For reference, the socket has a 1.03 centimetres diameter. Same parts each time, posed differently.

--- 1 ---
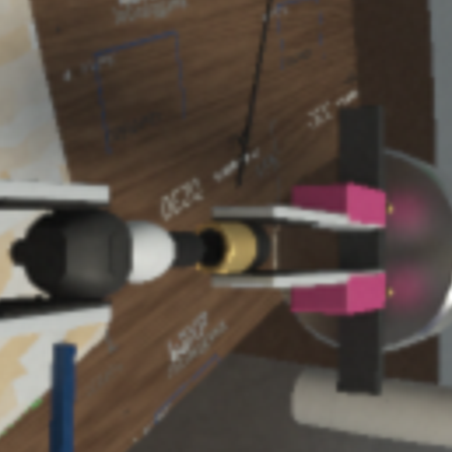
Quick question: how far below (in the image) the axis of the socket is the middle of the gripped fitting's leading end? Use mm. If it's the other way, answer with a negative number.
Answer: 0.0

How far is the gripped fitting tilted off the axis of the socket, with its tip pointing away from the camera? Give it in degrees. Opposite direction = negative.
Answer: 0

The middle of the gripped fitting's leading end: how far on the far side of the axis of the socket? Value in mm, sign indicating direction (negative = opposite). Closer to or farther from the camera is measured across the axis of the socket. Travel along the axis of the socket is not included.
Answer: 0.0

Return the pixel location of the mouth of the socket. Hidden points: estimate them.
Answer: (209, 248)

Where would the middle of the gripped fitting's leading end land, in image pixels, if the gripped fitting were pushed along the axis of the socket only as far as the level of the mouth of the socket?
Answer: (209, 248)

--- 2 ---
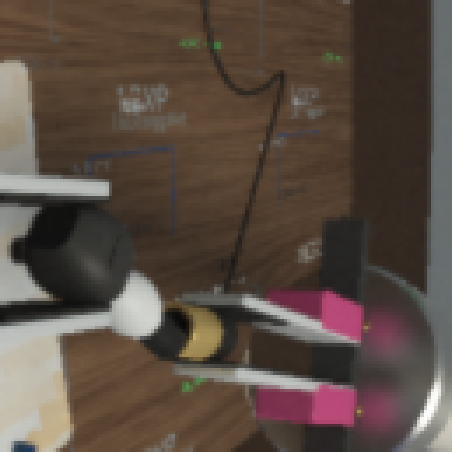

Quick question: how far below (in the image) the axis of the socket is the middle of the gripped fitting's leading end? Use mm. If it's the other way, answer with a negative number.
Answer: +4.4

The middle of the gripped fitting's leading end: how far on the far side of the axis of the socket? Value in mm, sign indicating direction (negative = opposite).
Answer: -2.3

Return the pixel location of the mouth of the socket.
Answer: (172, 328)

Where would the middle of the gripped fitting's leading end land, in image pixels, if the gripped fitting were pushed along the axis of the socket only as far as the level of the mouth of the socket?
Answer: (176, 346)

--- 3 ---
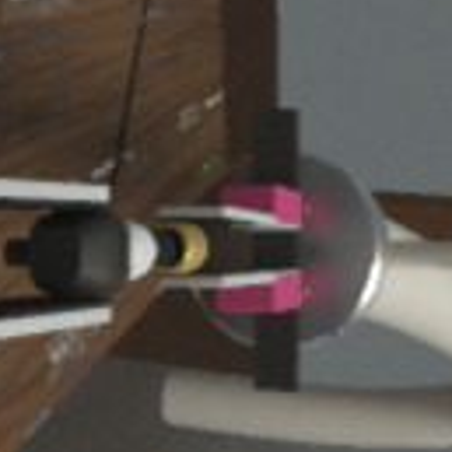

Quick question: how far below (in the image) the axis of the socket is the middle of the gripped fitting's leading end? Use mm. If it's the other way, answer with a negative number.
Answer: -0.1

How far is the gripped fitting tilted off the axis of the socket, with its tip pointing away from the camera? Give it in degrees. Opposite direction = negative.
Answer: 0

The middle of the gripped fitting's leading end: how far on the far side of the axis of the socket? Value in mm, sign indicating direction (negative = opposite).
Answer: -0.2

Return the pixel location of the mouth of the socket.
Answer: (165, 247)

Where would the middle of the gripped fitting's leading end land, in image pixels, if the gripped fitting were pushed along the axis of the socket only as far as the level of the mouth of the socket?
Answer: (166, 247)

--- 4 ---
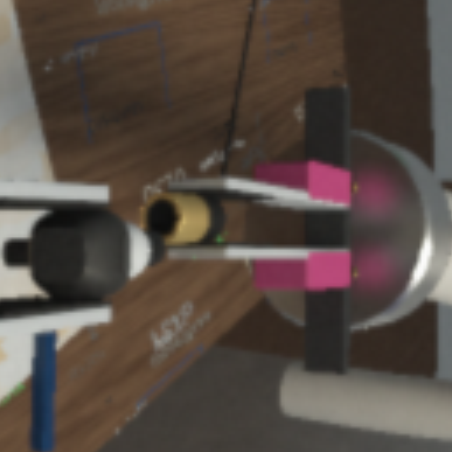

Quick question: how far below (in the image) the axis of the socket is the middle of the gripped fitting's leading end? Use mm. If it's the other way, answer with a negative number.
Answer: +8.3

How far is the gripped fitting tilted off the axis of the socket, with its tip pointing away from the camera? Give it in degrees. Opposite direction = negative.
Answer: +15

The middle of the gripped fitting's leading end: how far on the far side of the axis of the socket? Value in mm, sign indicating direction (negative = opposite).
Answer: -1.6

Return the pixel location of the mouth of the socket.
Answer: (161, 217)

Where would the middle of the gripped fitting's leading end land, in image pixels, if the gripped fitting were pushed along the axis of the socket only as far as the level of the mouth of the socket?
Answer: (166, 247)

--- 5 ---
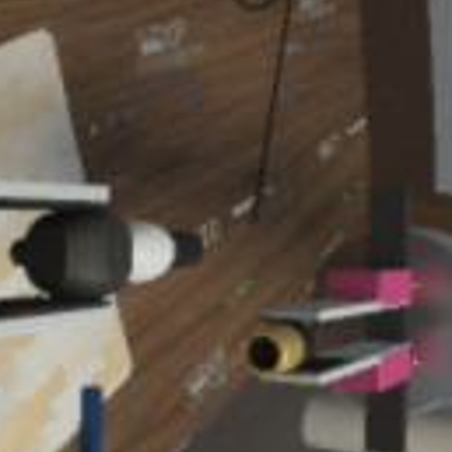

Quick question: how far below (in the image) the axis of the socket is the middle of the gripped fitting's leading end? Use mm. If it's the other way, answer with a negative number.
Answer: -32.2

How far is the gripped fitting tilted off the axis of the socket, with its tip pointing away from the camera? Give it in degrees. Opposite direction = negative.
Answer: 0

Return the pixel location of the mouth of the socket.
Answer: (263, 353)

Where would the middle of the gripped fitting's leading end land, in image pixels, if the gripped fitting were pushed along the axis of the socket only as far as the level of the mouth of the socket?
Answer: (249, 246)

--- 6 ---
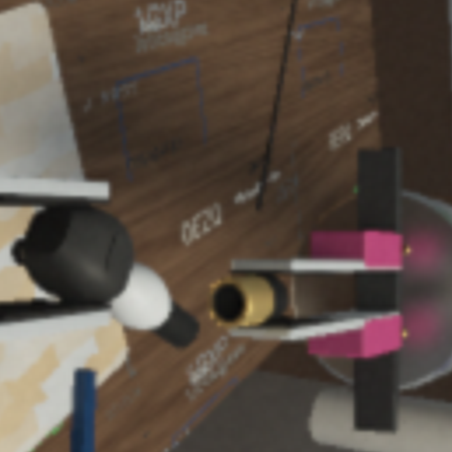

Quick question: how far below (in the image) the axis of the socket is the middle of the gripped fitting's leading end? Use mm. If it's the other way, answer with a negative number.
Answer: +5.9

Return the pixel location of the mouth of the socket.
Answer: (228, 302)

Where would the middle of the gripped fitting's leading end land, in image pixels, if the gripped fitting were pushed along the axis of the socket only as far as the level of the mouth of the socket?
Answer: (228, 324)

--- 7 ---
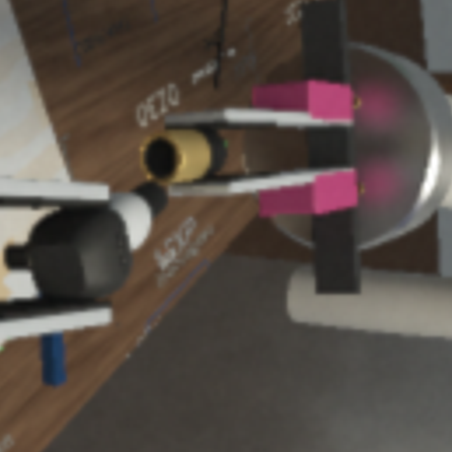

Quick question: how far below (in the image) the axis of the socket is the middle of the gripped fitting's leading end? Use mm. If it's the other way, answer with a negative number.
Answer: +9.9

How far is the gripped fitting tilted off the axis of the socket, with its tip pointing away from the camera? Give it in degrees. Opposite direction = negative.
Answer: +12

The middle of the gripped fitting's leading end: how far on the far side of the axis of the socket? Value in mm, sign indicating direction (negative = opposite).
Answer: +3.7

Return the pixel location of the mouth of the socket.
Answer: (160, 157)

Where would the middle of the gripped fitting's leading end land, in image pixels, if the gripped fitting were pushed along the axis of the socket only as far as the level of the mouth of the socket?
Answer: (154, 196)

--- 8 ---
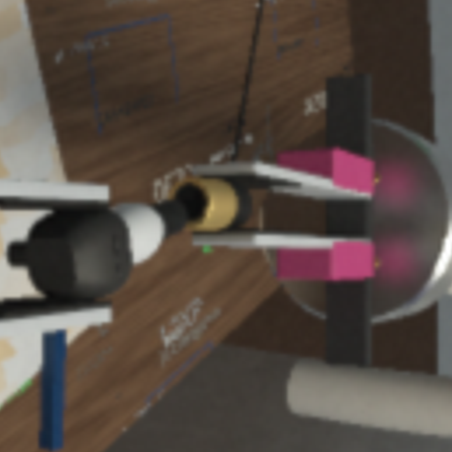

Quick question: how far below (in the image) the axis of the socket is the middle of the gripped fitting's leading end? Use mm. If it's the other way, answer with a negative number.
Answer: +3.6

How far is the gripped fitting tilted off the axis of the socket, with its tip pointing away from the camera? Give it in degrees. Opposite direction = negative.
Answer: +7

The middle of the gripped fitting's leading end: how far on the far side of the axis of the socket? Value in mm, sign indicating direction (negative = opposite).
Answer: +1.4

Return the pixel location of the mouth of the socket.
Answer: (188, 202)

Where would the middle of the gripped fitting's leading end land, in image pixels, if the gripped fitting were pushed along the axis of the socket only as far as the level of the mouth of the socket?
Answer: (183, 216)
